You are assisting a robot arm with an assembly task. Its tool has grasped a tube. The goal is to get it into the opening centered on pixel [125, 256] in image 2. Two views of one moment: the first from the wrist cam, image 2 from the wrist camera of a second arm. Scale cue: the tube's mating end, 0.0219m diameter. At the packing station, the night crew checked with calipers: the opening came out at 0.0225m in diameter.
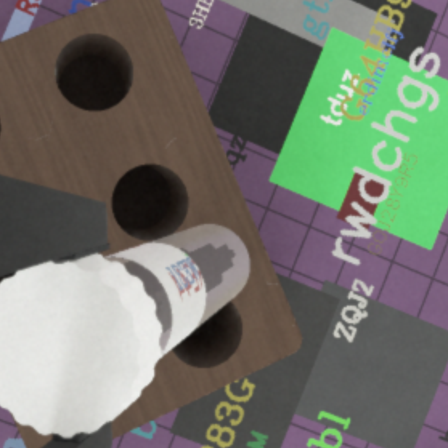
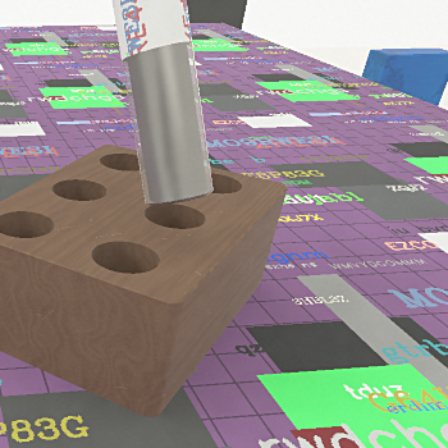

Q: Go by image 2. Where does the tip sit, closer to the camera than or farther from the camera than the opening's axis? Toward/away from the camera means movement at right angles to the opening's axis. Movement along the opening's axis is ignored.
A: farther
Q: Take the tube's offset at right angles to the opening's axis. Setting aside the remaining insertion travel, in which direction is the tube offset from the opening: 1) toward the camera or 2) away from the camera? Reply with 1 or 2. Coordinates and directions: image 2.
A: 2
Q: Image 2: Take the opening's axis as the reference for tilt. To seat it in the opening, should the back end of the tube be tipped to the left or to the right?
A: right
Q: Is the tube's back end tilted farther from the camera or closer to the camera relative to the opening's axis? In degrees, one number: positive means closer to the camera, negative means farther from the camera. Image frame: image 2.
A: -16
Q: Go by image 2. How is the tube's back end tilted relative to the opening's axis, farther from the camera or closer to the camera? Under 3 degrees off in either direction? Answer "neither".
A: farther
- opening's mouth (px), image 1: (205,329)
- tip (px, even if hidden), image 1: (211,263)
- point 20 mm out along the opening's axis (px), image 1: (217,345)
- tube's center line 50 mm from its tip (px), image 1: (152,295)
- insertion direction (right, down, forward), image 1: [-0.14, 0.00, 0.99]
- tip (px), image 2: (179,199)
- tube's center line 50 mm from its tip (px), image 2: (155,44)
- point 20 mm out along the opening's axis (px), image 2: (133,201)
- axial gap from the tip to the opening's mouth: 16 mm
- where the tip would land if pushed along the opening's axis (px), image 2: (171,241)
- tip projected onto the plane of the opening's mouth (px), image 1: (201,257)
